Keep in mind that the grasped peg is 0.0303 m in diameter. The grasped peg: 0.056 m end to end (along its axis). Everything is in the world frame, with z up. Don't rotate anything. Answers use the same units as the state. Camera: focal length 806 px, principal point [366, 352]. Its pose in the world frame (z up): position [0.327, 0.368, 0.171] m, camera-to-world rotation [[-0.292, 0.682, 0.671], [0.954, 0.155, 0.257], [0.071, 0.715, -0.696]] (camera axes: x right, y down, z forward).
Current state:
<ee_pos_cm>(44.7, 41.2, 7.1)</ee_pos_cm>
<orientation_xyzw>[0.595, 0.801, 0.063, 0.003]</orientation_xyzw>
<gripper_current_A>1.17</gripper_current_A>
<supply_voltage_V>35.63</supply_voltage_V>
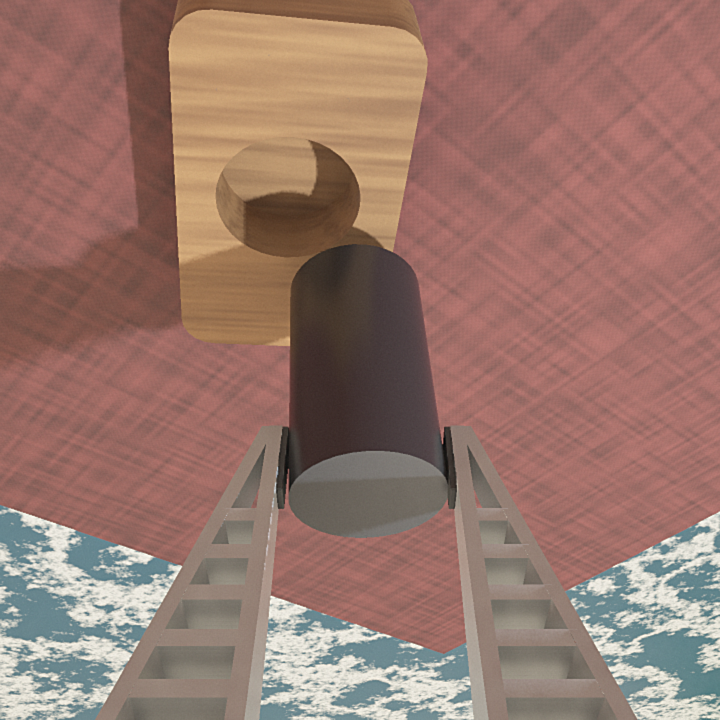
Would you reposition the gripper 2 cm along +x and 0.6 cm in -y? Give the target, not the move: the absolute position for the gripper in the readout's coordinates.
(46.7, 40.6, 7.1)
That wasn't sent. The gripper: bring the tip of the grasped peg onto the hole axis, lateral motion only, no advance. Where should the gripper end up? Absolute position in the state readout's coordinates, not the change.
(43.2, 39.3, 7.1)
